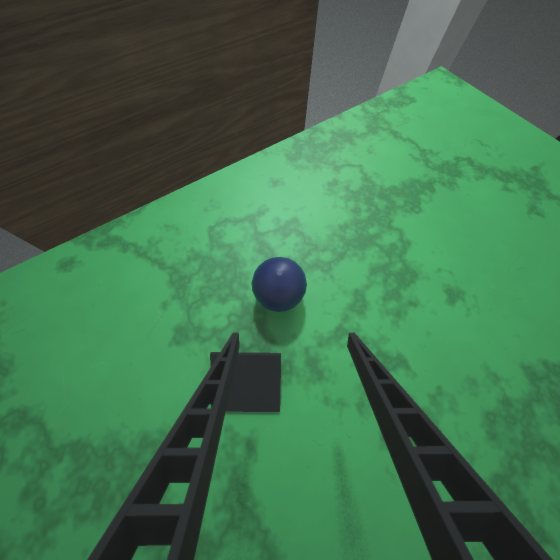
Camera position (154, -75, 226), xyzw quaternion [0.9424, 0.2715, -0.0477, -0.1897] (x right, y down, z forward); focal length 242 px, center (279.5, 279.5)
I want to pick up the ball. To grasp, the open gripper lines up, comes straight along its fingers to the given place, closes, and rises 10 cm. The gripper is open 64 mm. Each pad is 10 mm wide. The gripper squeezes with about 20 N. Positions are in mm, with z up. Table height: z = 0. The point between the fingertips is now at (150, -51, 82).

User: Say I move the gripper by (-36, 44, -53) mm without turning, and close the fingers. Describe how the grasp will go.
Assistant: It's held firmly, and lifts cleanly.
